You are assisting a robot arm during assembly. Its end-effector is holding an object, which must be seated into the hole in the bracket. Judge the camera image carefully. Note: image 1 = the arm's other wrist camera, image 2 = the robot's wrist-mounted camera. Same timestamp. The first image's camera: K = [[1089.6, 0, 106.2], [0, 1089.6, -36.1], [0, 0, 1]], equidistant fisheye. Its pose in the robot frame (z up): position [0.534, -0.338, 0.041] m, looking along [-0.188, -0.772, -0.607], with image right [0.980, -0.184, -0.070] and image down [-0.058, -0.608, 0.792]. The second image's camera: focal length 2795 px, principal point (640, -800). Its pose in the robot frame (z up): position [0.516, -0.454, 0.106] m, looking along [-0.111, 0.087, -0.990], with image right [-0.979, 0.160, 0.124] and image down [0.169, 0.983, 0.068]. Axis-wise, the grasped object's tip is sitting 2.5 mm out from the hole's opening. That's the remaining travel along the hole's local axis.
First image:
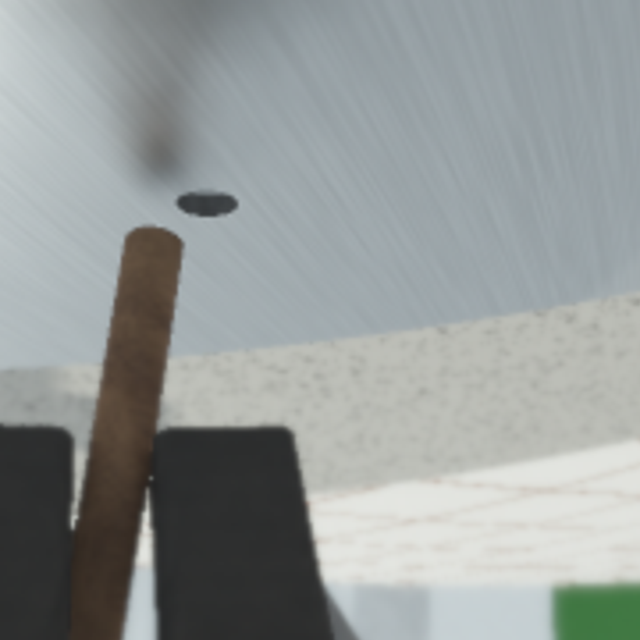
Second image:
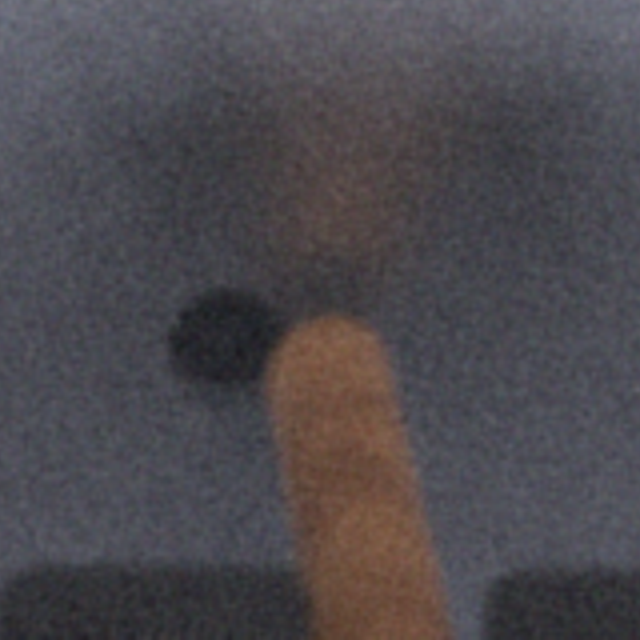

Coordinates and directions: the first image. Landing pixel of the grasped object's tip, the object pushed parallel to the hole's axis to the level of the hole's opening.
(156, 203)

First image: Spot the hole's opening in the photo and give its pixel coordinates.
(207, 204)

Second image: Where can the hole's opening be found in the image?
(226, 349)

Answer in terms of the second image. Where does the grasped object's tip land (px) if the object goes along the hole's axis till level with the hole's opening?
(326, 335)

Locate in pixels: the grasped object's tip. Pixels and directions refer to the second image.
(327, 369)

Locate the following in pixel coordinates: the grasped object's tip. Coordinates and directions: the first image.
(155, 236)

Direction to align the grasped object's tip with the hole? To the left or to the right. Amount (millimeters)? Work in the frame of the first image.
right, 3.5 mm

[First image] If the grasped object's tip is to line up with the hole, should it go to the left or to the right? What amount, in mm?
right, 3.5 mm

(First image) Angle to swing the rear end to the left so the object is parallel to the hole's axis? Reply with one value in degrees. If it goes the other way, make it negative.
-5.0

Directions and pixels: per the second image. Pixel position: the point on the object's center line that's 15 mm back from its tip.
(378, 628)

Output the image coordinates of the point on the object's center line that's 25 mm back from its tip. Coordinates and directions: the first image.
(96, 595)

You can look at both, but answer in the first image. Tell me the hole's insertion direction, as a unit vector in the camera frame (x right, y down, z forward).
[0.07, -0.79, 0.61]

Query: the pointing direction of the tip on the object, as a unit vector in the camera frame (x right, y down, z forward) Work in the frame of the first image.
[0.16, -0.76, 0.63]

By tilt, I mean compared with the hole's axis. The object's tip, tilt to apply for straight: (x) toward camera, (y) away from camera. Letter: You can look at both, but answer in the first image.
x

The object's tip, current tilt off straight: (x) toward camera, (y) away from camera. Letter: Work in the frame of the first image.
y

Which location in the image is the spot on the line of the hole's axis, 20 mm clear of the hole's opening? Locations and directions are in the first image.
(196, 486)

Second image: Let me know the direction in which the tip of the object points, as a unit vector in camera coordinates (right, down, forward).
[-0.21, -0.10, 0.97]

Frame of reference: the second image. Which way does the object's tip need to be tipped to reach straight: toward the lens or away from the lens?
Away from the lens, by 1.9°.
